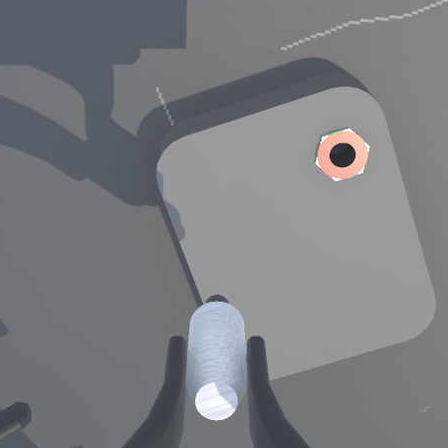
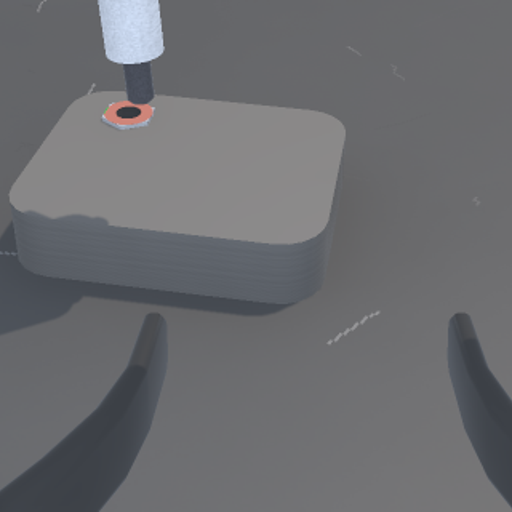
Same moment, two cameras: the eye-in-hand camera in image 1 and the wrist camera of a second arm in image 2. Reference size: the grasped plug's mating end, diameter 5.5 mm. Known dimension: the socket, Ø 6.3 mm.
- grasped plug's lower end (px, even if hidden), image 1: x=217, y=304
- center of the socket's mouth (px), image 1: x=342, y=155
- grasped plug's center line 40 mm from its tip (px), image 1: x=216, y=399
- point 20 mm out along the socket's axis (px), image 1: x=356, y=183
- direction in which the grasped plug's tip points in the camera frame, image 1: [0.00, -0.26, 0.97]
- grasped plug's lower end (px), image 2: x=141, y=100
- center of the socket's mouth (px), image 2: x=128, y=112
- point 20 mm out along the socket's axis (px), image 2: x=123, y=40
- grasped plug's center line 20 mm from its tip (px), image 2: x=129, y=9
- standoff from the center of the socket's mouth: 25.6 mm
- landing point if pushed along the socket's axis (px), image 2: x=147, y=203
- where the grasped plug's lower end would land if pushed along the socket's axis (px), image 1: x=216, y=256
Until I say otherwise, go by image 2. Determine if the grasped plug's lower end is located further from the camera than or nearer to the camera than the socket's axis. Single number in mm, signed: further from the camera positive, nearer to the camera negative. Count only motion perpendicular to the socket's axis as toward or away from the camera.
-40.0
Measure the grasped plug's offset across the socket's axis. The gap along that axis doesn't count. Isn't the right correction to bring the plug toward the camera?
No
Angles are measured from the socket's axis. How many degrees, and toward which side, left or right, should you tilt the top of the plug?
3 degrees, right
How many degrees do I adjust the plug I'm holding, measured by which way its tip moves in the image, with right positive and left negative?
-3°
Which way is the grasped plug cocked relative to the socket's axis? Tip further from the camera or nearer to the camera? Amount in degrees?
nearer, 2°
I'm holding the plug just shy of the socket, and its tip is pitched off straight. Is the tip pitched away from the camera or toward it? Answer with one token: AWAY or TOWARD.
TOWARD
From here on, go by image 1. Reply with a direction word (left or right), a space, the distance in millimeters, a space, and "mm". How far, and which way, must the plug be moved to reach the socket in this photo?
right 34.9 mm
